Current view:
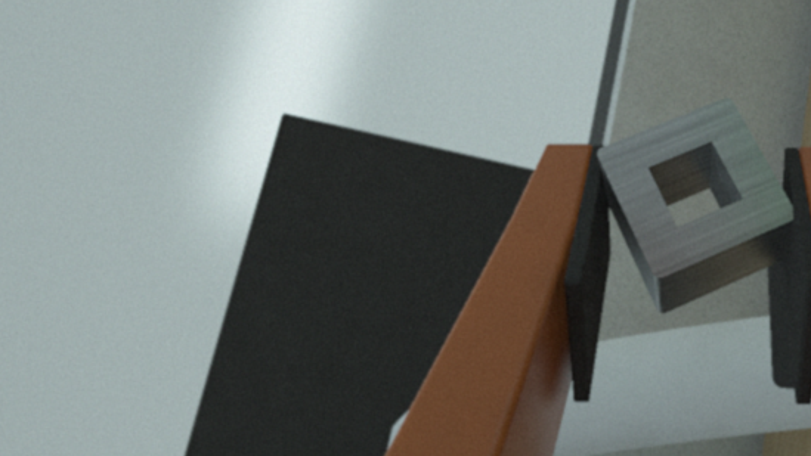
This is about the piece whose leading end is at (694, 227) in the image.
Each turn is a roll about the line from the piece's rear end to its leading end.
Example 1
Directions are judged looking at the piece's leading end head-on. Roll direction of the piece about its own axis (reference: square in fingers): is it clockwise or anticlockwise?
clockwise

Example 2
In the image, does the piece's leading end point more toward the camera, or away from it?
away

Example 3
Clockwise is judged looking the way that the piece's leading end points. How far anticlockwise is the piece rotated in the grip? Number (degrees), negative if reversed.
25.7
